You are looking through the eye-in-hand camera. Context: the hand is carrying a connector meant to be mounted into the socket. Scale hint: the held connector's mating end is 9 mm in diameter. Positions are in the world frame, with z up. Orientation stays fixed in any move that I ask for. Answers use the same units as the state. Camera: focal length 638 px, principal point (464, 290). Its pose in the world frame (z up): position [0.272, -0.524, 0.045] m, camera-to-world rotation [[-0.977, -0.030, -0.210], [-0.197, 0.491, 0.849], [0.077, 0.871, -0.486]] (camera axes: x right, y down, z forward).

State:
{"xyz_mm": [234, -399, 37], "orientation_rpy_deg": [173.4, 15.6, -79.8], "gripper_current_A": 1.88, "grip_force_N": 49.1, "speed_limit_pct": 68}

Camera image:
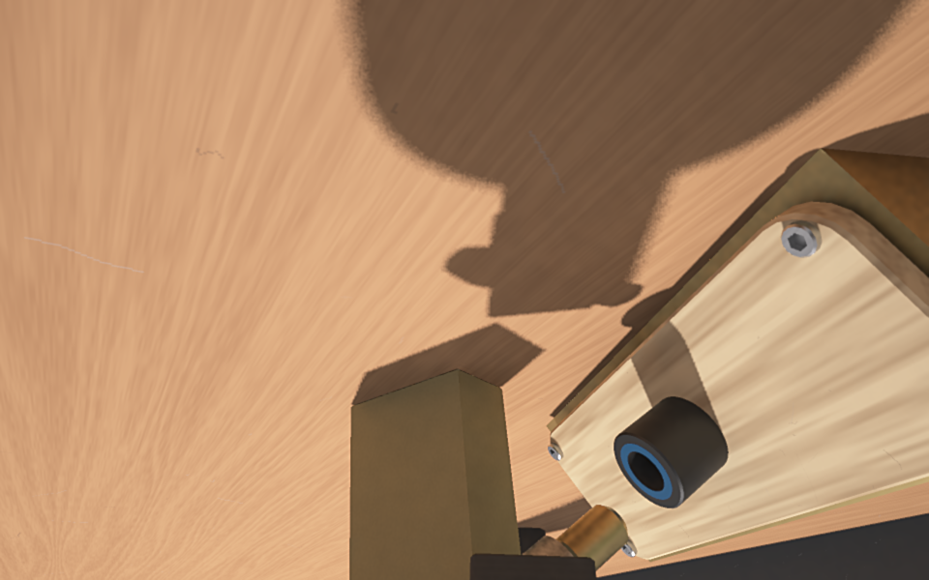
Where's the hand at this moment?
[234, -399, 37]

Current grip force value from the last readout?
49.1 N
